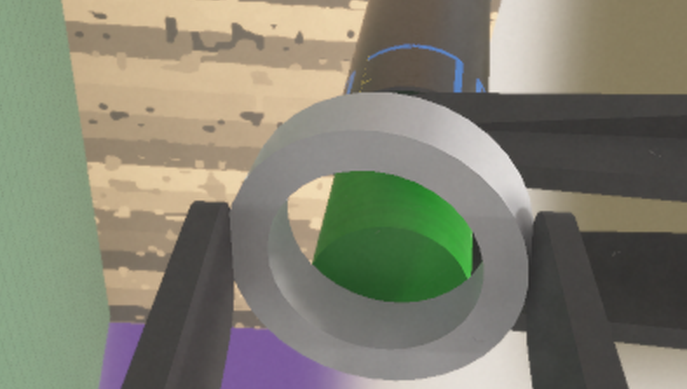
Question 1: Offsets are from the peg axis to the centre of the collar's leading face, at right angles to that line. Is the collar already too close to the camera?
Yes
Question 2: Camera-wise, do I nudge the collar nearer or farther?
farther
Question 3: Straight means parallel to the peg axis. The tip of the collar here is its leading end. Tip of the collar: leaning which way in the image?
Right
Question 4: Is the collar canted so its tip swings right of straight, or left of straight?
Right
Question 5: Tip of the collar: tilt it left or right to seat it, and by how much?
Left by 5.0°
